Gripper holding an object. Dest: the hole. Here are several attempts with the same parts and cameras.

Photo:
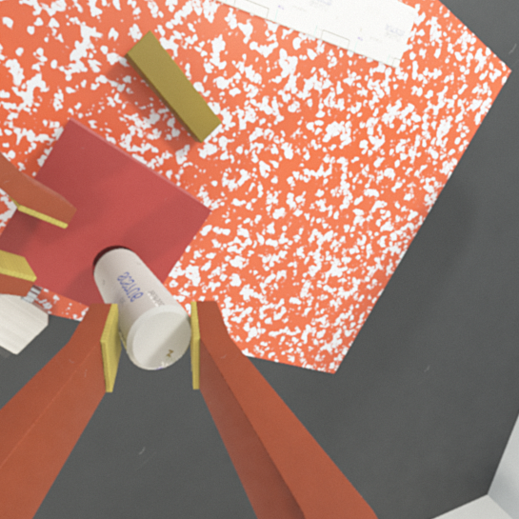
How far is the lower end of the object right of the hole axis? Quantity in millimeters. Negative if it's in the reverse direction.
0.8
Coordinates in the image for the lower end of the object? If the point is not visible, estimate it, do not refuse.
(118, 270)
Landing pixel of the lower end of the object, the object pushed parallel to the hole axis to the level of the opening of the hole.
(116, 262)

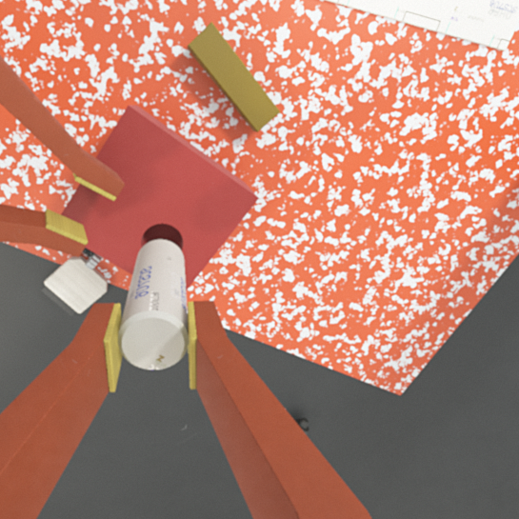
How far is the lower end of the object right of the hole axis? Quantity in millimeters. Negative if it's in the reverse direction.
0.0
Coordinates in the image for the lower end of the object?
(160, 260)
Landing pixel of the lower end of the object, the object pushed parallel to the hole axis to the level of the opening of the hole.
(162, 243)

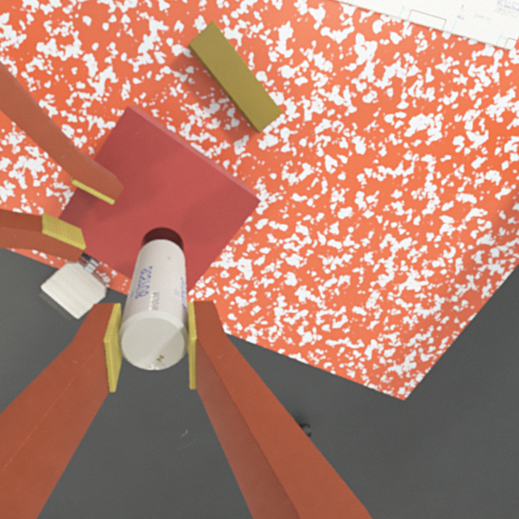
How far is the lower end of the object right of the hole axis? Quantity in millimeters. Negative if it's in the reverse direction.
0.0
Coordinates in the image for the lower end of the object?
(161, 260)
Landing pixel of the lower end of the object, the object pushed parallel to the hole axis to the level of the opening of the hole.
(162, 247)

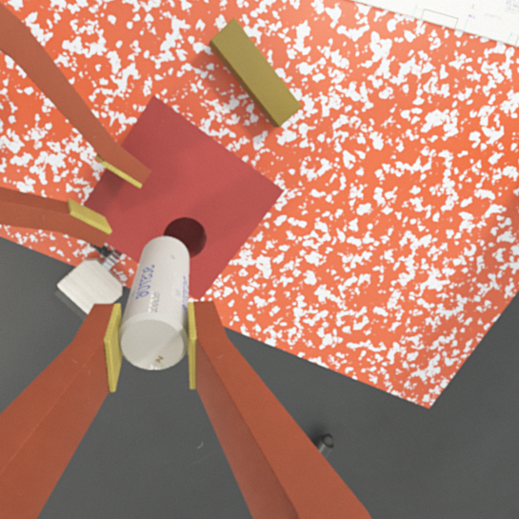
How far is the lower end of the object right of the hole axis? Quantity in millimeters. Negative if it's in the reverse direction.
-11.0
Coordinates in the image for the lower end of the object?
(165, 256)
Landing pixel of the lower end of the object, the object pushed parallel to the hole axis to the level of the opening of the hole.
(166, 246)

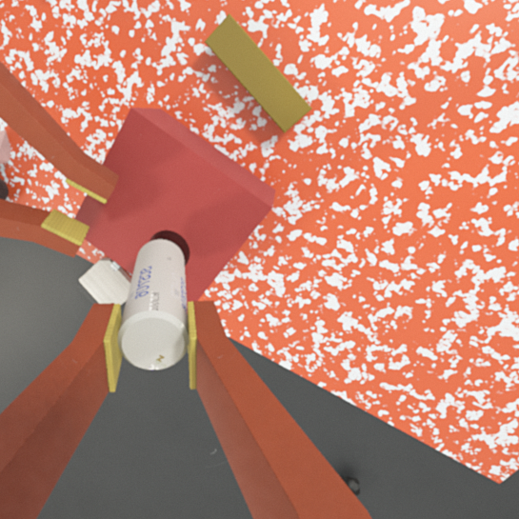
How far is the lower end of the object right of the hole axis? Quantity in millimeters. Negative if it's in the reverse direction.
-0.1
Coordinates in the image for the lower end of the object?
(160, 260)
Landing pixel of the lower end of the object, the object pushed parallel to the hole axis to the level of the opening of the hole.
(168, 251)

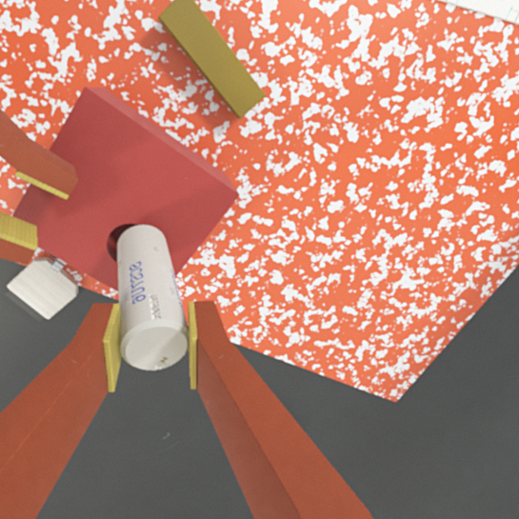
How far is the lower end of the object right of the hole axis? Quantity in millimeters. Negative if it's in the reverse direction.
5.5
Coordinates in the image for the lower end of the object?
(141, 244)
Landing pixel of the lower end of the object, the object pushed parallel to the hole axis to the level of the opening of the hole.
(142, 242)

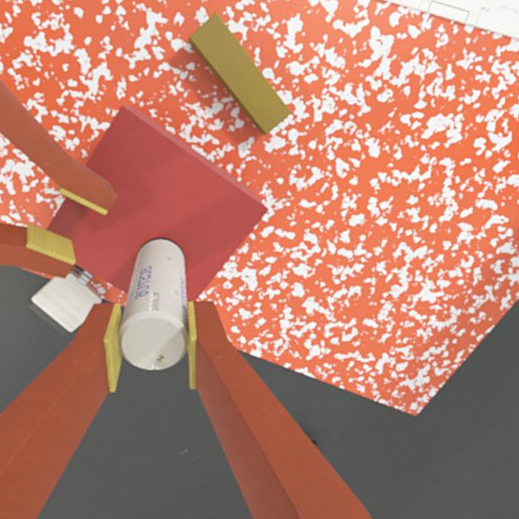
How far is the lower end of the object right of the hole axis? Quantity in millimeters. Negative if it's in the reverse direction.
0.0
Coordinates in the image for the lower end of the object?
(160, 260)
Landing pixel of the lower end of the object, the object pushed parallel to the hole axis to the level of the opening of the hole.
(160, 259)

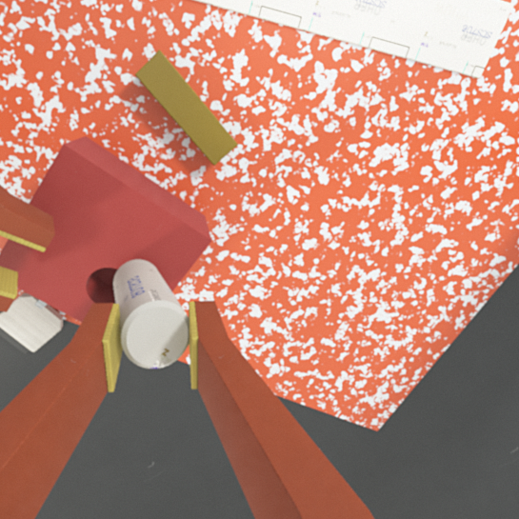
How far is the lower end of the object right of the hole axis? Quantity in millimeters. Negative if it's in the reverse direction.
13.9
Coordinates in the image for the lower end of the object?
(136, 281)
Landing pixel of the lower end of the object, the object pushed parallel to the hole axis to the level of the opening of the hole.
(137, 277)
